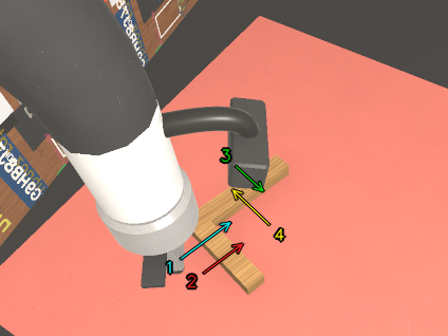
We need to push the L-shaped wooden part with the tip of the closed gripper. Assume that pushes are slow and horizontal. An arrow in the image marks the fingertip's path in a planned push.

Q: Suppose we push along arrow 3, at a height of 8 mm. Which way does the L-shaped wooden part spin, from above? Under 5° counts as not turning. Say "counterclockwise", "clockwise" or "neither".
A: clockwise
